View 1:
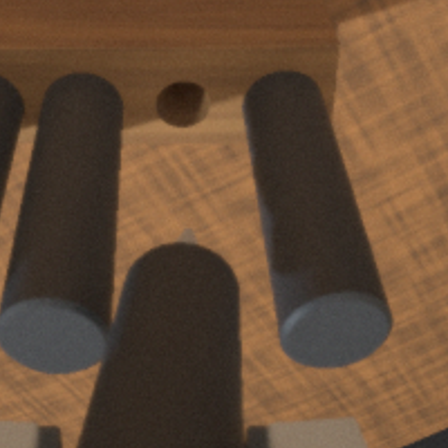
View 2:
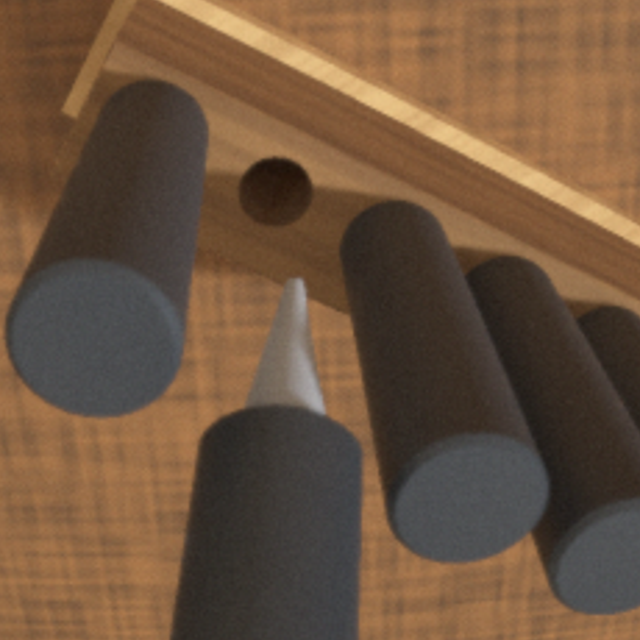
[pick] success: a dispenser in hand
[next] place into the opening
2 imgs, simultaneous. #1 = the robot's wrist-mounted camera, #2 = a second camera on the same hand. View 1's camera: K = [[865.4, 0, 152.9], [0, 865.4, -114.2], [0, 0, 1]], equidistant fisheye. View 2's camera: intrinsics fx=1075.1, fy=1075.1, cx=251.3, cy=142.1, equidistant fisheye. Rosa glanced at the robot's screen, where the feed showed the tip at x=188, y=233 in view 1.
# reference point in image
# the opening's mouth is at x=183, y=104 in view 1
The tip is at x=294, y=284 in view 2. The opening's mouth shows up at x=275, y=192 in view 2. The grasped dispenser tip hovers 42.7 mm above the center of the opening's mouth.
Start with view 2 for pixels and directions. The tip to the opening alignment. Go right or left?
Left
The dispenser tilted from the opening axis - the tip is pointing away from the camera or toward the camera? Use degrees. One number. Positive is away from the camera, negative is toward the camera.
-19.2
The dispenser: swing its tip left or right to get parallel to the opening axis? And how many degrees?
Left, 6.4 degrees
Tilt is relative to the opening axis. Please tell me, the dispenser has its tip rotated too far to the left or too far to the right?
Too far to the right.
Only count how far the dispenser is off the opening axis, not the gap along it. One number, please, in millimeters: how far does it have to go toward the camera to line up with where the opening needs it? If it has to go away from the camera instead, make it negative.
-2.7 mm
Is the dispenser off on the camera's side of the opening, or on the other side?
the camera's side
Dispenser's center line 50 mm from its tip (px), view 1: x=173, y=356
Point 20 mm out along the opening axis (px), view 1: x=185, y=154
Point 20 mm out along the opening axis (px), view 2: x=278, y=237
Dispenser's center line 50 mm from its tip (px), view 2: x=266, y=619
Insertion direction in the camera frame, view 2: [0.00, -0.31, 0.95]
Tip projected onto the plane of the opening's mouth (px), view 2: x=285, y=176
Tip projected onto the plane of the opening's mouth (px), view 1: x=182, y=116
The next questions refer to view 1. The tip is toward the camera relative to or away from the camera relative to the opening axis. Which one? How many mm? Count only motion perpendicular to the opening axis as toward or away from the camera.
Away, 3.2 mm
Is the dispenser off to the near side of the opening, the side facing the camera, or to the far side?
far
